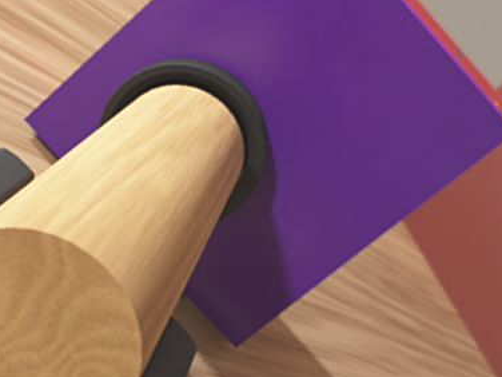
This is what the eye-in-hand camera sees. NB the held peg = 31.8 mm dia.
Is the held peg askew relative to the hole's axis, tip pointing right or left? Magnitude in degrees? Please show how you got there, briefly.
Tip at (179, 149)
50 mm back along its center line: (115, 229)
If it were straight, that would be at (114, 228)
The difference has a component of 0.6 px right
At about 5.38 px/mm, that's 0.6 / 5.38 = 0.1 mm
Its back end leans asin(0.1 / 50) = 0° that way
So: 0°
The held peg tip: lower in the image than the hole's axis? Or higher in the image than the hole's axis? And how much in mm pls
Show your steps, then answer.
Tip at (179, 149), hole at (179, 147)
Gap along the axis ≈ 10.8 mm
Pushed straight in, it lands at (189, 137)
Its miss has a component of 10.3 px up in the image
Scale that way ≈ 3.74 px/mm
Offset = 10.3 / 3.74 = 2.8 mm
So: Higher, 2.8 mm
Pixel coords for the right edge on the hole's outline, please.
(247, 149)
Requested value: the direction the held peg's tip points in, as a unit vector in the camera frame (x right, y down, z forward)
[0.11, -0.20, 0.97]
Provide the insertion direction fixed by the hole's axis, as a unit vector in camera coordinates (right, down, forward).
[0.11, -0.20, 0.97]
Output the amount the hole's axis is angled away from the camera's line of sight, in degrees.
21°
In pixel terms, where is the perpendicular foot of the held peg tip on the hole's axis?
(169, 160)
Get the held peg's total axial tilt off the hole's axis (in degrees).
0°
